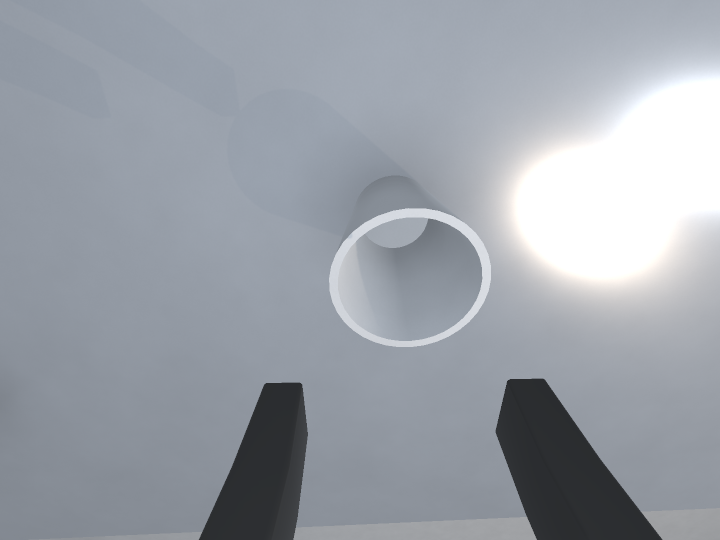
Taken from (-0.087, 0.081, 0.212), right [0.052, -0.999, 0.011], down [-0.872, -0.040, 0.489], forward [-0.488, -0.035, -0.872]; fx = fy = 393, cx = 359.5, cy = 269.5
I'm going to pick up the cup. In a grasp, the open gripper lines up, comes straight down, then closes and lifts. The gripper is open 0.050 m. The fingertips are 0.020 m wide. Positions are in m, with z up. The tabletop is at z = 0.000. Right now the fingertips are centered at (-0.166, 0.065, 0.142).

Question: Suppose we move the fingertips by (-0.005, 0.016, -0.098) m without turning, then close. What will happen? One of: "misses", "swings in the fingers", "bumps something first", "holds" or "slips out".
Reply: holds

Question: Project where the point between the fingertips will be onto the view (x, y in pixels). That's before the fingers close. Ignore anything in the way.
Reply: (347, 252)

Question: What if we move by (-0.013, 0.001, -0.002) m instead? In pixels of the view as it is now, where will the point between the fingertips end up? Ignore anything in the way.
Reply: (393, 436)
